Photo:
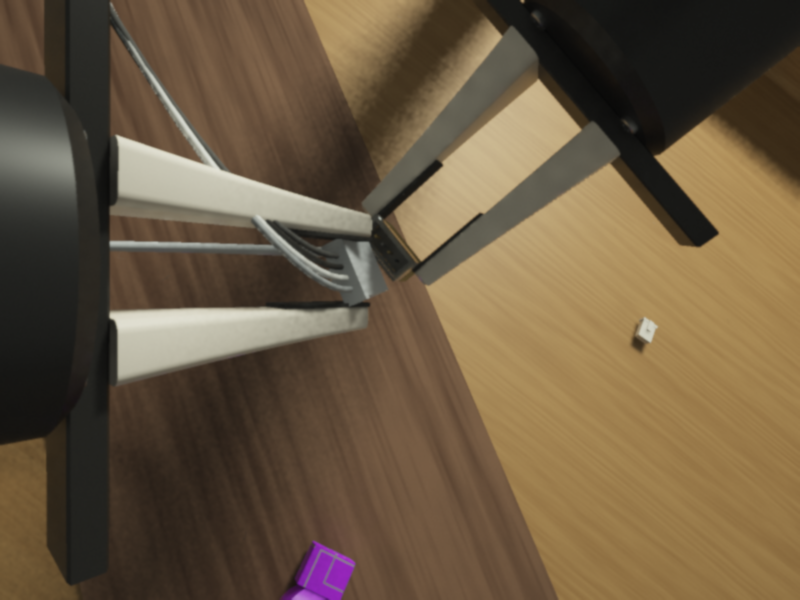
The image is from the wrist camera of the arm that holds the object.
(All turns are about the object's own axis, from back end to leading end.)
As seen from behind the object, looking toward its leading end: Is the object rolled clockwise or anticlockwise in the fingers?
Anticlockwise
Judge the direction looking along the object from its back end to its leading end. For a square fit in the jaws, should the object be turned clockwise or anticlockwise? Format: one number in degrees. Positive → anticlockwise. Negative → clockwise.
-24.8
